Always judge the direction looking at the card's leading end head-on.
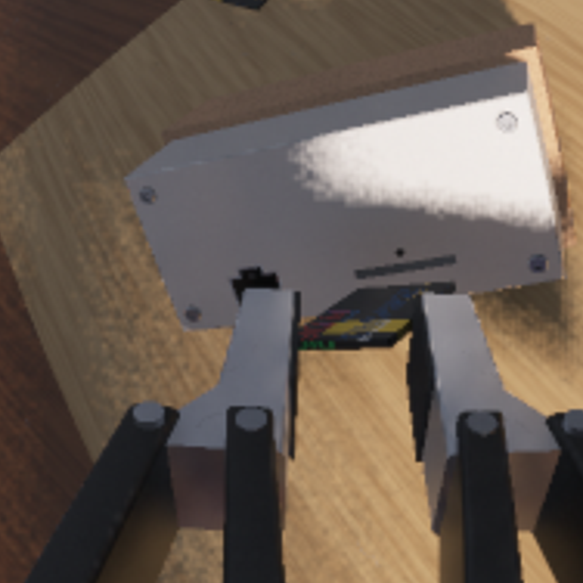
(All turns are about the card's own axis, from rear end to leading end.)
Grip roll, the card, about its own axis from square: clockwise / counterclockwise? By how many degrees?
Clockwise, 17°
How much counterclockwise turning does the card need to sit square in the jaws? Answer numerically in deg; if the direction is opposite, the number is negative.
17
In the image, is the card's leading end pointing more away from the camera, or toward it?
Away
